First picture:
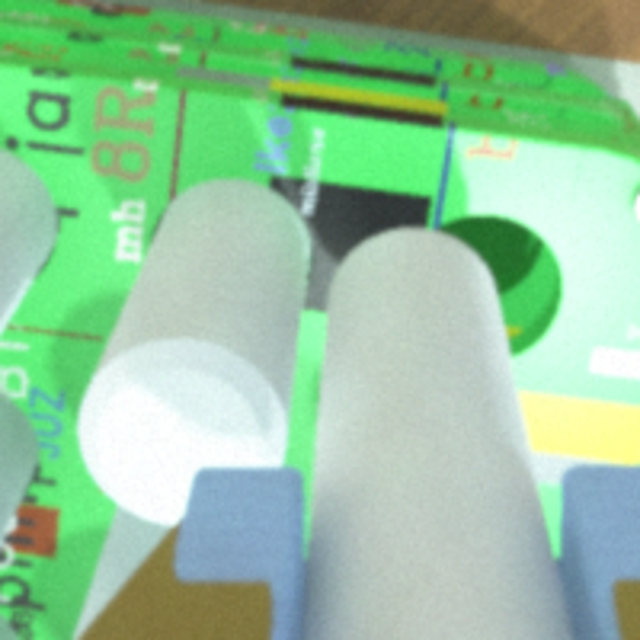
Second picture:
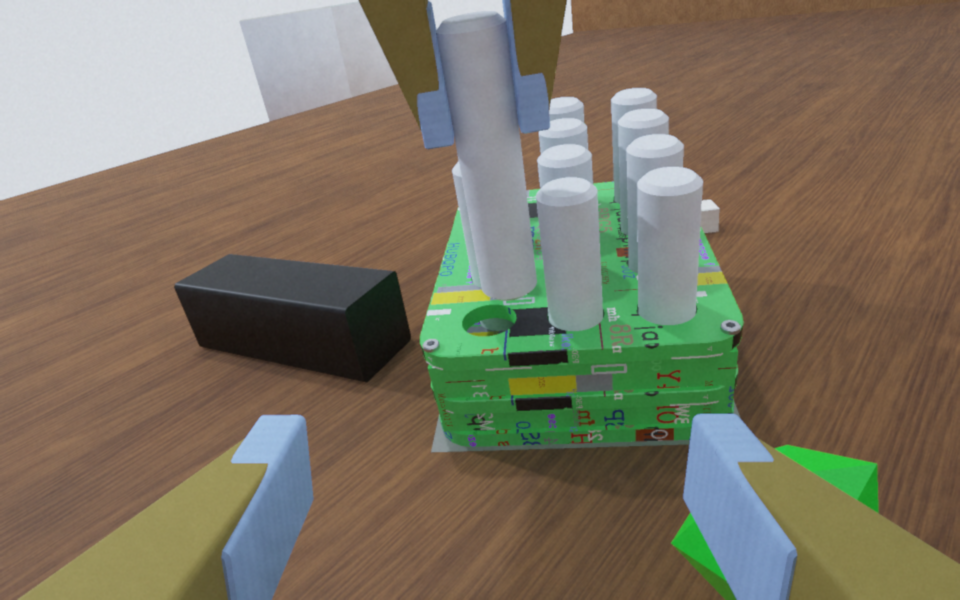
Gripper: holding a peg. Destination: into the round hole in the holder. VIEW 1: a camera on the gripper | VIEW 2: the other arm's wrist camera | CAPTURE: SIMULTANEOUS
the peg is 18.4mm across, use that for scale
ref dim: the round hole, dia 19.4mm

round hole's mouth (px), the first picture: (482, 290)
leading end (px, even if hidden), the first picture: (411, 302)
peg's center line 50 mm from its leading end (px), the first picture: (428, 546)
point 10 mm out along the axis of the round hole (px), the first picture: (488, 323)
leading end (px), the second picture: (509, 288)
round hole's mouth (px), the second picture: (488, 319)
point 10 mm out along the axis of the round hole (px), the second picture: (484, 296)
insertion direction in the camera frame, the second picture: [0.15, 0.83, 0.54]
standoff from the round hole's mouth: 14 mm
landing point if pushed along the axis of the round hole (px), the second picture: (514, 323)
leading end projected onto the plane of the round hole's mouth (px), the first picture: (409, 256)
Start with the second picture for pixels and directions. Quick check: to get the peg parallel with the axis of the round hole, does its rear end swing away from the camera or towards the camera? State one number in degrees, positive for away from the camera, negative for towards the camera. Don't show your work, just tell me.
+1
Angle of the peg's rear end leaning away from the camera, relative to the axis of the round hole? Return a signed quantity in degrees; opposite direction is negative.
-1
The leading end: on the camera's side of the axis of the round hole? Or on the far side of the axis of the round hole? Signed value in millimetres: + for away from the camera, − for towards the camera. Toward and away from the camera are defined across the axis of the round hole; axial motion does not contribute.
-4
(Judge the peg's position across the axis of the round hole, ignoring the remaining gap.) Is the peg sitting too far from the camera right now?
No
